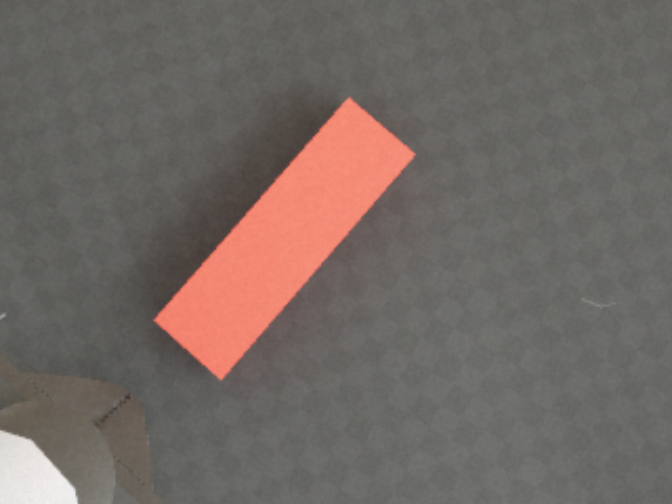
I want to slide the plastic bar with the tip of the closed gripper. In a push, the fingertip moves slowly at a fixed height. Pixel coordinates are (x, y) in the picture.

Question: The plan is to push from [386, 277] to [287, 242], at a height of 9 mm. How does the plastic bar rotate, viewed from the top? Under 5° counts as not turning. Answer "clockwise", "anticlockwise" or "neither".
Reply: neither
